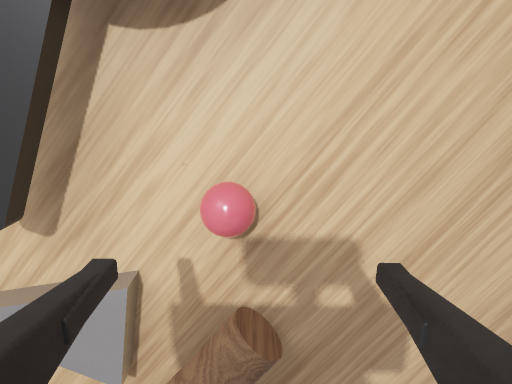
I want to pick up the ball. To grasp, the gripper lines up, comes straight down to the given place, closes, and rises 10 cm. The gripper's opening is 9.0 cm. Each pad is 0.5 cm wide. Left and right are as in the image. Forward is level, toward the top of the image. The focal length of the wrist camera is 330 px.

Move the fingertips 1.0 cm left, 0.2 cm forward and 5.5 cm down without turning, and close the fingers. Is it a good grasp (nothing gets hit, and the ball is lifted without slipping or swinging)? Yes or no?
No

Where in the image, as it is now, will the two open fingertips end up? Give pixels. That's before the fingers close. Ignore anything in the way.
(140, 211) and (318, 214)
